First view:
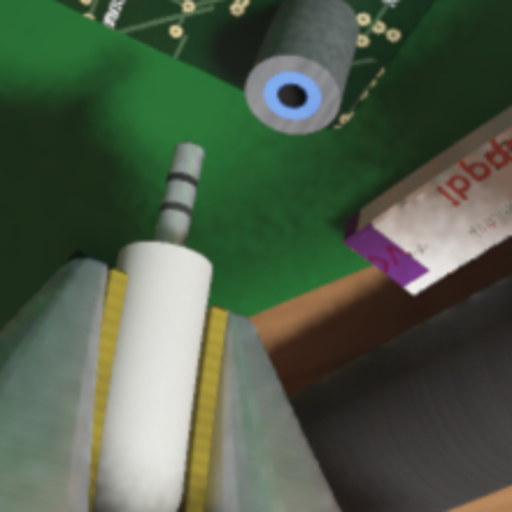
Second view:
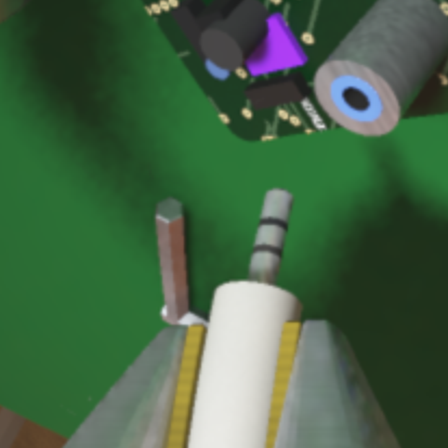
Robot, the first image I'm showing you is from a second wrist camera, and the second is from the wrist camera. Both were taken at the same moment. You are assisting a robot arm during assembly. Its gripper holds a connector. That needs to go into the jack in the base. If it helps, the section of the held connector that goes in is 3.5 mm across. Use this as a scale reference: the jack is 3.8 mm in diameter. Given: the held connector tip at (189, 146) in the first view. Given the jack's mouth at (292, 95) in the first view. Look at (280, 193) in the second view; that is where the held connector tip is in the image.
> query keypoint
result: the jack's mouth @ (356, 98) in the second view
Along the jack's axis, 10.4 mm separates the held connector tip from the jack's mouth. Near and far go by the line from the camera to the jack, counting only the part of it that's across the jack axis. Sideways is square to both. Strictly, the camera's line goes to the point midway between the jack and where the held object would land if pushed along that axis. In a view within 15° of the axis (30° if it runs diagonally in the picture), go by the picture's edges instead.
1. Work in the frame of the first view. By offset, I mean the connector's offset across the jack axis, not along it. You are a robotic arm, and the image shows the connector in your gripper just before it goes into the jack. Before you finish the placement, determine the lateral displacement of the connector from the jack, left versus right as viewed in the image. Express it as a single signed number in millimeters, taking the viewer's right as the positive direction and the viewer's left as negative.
-9 mm
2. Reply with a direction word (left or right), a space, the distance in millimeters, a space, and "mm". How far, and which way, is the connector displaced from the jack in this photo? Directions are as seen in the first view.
left 9 mm
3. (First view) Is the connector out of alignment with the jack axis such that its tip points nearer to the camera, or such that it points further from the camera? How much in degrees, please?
Nearer, 18.7°
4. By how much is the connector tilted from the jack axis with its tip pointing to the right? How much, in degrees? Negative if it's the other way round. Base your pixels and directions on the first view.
-7.5
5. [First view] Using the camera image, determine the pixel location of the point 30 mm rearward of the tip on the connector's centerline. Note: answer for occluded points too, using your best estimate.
(141, 411)
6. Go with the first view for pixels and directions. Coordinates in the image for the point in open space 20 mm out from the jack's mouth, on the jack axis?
(255, 211)
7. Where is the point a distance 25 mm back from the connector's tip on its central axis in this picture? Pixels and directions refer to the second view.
(242, 394)
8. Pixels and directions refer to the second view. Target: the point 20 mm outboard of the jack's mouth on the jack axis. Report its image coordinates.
(268, 221)
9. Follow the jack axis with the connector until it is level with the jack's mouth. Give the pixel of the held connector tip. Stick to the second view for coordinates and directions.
(322, 135)
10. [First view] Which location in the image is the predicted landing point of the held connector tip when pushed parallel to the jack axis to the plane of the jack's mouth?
(213, 91)
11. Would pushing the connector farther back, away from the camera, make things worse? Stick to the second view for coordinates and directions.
Yes
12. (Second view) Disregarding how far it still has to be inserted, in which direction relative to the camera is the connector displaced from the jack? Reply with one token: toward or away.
away
